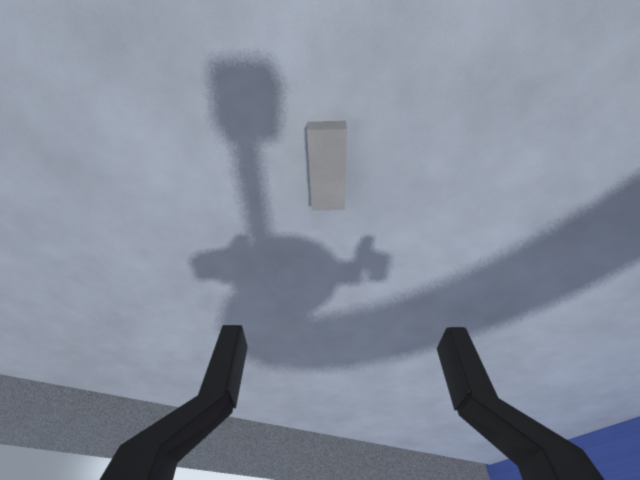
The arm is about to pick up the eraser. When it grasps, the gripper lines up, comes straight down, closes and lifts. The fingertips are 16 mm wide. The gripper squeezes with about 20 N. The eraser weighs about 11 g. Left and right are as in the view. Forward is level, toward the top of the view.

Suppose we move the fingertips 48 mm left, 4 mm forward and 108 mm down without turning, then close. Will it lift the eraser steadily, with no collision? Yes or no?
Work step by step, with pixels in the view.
Open fingertips: [198, 183] and [321, 184]
Their height above the table: 2 mm
Way in: a finger hits the eraser at [321, 182].
Answer: No
